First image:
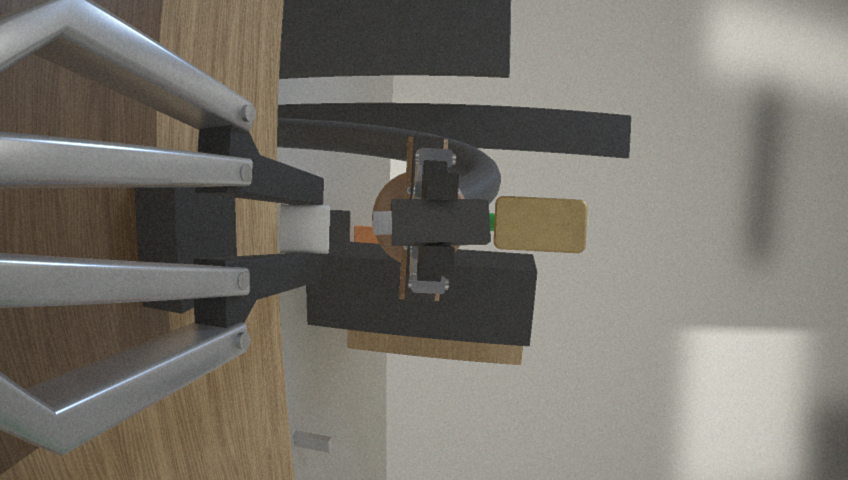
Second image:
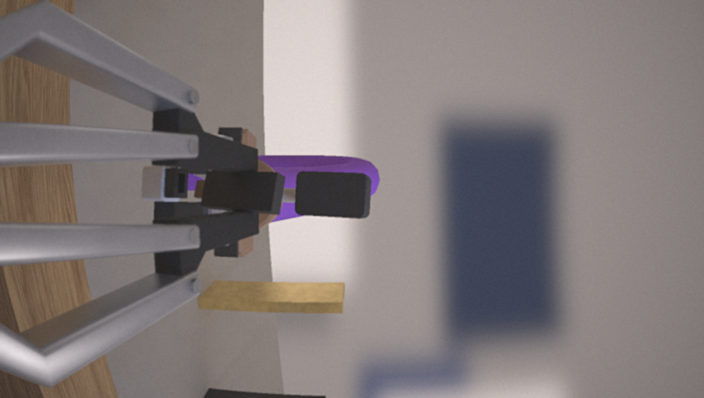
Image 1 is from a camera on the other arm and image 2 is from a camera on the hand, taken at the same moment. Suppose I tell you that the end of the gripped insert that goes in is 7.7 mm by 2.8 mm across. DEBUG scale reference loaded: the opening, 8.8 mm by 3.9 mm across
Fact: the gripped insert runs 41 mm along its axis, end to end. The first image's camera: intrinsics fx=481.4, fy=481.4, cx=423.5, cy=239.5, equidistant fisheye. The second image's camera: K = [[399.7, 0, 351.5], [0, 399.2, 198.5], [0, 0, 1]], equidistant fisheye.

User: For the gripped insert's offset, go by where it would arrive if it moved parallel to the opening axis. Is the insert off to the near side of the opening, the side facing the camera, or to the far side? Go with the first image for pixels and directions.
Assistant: near
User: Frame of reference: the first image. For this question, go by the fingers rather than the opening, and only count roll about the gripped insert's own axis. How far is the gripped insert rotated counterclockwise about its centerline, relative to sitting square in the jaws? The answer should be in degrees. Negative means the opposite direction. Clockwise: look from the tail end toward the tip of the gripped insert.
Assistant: -13.8
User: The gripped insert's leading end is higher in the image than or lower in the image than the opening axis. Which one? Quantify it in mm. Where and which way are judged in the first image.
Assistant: 3 mm higher
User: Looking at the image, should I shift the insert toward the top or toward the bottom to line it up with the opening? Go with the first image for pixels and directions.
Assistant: Shift it toward the bottom of the image.
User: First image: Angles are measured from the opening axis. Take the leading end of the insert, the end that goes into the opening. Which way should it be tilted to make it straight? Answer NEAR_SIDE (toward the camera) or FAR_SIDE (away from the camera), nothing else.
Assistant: NEAR_SIDE
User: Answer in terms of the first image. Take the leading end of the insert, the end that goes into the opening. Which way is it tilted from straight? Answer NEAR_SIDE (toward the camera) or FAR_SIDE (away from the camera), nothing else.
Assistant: FAR_SIDE
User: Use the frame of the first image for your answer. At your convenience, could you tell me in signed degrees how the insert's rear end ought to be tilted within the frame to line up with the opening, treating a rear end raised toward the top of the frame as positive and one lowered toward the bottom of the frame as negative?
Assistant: -2.0°
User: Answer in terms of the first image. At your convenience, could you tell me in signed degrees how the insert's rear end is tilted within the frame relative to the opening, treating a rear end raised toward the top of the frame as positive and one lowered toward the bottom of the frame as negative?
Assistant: +2.0°
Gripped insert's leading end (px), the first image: (373, 223)
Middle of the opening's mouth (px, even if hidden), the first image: (348, 230)
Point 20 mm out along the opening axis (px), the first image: (404, 231)
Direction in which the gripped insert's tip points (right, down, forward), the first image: [-0.99, 0.01, -0.13]
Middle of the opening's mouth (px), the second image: (181, 183)
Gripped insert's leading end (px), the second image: (197, 189)
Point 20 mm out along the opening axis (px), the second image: (211, 182)
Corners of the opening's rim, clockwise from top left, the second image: (178, 172), (185, 173), (184, 193), (177, 193)
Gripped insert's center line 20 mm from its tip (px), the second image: (234, 191)
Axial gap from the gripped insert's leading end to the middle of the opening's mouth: 8 mm
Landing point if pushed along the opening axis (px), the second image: (185, 189)
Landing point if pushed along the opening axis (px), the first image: (349, 222)
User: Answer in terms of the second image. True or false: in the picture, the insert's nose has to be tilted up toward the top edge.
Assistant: False
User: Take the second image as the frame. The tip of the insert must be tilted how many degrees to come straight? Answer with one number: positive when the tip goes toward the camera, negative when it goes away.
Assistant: -8.2°
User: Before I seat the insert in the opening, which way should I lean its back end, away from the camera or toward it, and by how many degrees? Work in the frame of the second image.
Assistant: Toward the camera, by 8.2 degrees.
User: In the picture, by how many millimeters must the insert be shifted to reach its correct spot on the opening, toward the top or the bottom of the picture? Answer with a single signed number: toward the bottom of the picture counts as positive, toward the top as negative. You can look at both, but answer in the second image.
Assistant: -3 mm
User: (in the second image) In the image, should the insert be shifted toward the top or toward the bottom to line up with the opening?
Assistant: Toward the top
